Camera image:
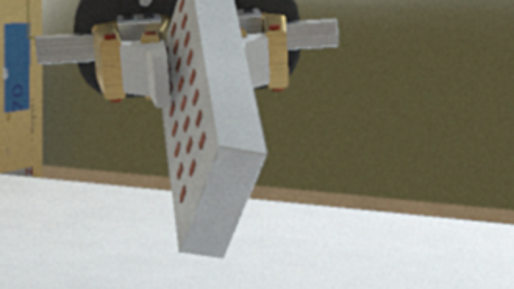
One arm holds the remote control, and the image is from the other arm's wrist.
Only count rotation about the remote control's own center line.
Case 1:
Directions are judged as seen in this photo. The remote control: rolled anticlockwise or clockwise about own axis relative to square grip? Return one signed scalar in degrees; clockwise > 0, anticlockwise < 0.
18.5
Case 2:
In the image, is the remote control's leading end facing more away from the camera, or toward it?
Toward
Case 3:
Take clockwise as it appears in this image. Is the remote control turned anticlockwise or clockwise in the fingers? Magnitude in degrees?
Clockwise, 18.5°
